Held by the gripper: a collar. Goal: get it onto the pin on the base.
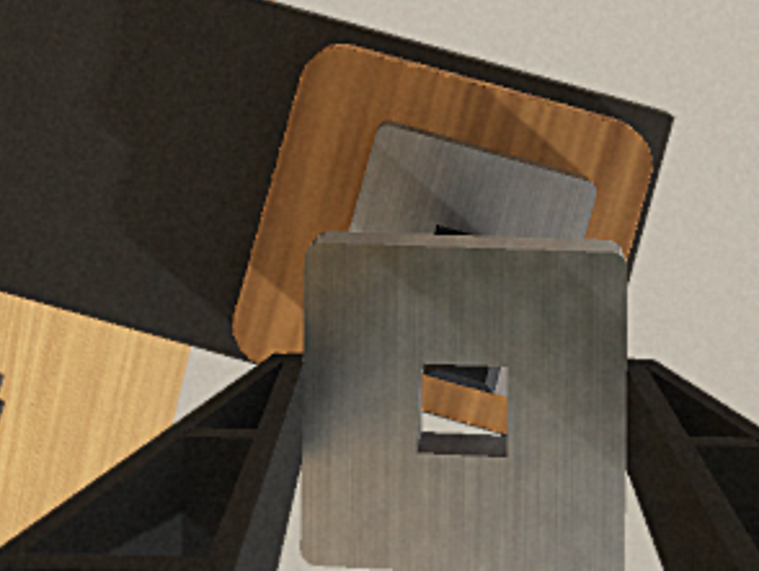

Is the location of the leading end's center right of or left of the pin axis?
Left

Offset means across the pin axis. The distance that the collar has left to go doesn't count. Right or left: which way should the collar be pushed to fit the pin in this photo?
It should be pushed to the right.

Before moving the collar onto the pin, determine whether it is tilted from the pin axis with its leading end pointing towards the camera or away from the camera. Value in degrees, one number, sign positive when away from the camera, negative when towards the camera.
1

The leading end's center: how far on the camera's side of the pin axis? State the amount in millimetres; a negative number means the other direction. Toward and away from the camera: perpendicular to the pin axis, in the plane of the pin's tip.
-2.0

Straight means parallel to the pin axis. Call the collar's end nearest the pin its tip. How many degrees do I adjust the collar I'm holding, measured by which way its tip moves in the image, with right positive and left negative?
-4°

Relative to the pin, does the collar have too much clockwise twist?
No.

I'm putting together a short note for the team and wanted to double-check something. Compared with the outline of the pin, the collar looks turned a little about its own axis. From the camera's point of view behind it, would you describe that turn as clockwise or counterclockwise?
Counterclockwise

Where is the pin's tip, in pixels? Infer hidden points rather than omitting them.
(468, 353)

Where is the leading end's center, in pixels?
(465, 390)

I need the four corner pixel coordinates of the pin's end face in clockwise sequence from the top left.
(452, 324), (497, 337), (485, 382), (440, 370)

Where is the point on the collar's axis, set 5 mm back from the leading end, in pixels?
(462, 406)

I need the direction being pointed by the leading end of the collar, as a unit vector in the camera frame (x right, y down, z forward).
[0.09, 0.02, 1.00]

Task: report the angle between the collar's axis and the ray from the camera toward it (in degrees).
18

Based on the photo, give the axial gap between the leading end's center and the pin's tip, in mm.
5.9

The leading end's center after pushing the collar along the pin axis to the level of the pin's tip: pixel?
(463, 372)
